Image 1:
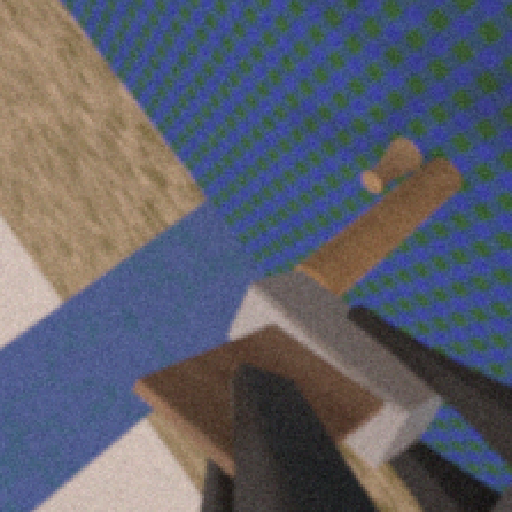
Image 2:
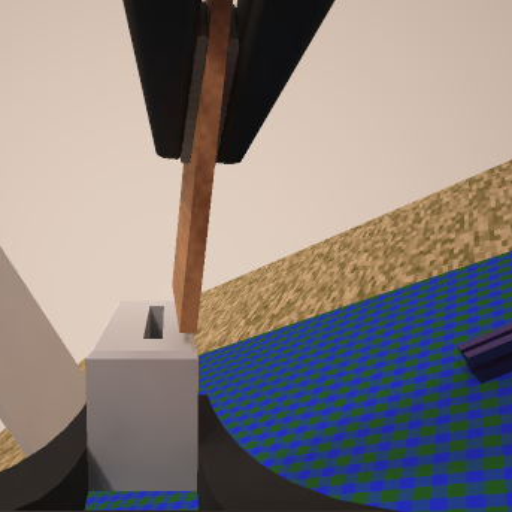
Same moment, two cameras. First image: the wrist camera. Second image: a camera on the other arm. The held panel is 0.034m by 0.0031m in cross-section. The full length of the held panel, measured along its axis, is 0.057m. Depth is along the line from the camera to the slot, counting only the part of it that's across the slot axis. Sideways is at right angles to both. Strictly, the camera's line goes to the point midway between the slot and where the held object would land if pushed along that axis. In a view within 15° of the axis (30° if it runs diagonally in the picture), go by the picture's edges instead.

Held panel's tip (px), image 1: [325, 365]
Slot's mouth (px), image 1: [310, 366]
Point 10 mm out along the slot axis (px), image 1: [287, 376]
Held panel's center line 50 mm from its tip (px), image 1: [216, 426]
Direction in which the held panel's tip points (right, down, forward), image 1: [0.59, -0.05, 0.81]
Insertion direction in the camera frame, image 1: [0.69, -0.08, 0.72]
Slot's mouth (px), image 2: [155, 319]
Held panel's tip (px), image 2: [182, 306]
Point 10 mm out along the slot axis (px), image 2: [155, 274]
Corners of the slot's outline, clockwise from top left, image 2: [149, 305], [164, 305], [162, 338], [143, 338]
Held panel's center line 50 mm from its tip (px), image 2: [208, 46]
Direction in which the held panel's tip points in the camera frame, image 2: [-0.09, 0.96, 0.25]
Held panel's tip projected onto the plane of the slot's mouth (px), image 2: [182, 324]
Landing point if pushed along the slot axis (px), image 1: [333, 362]
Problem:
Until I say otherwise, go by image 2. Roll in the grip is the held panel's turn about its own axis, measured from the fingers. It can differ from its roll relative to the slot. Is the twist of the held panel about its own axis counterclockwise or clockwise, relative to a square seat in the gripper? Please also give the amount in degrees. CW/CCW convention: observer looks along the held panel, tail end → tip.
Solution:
0 degrees
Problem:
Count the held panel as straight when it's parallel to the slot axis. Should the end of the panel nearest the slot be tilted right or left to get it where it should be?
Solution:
right
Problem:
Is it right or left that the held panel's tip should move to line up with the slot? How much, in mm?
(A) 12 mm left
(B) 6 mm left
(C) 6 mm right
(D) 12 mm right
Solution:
B
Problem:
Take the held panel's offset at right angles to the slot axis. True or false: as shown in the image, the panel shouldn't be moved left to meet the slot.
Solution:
False
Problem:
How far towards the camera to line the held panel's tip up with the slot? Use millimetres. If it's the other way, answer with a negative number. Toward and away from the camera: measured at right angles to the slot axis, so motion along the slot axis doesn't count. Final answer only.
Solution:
-5
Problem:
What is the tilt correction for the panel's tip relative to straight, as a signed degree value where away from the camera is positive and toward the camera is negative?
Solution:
-6°
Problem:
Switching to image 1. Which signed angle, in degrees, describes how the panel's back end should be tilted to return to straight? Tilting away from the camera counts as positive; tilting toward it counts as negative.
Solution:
+8°
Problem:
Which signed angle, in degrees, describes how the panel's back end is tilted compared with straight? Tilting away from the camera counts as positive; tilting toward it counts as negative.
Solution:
-8°
